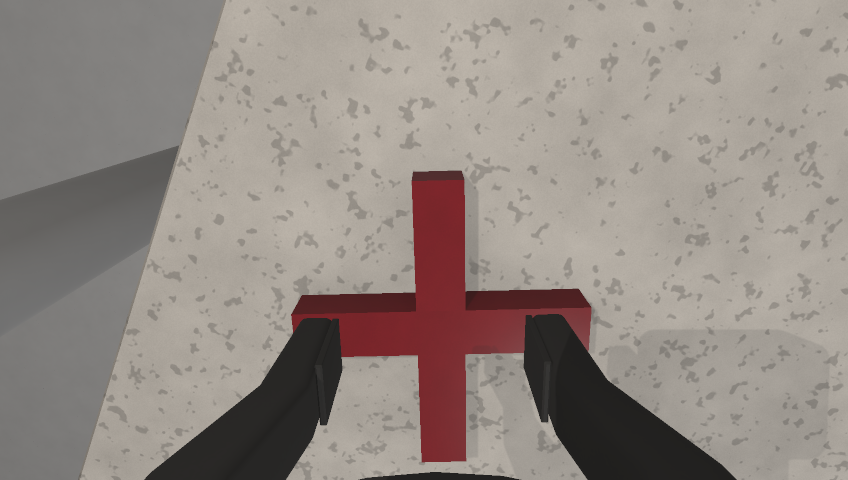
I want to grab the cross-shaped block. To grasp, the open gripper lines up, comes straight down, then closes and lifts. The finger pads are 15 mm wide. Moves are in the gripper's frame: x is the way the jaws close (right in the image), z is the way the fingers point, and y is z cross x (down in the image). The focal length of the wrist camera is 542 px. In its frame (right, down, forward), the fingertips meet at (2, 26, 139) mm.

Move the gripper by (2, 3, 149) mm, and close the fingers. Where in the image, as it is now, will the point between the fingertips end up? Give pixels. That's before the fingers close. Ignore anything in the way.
(434, 210)

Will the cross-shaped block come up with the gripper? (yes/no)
no
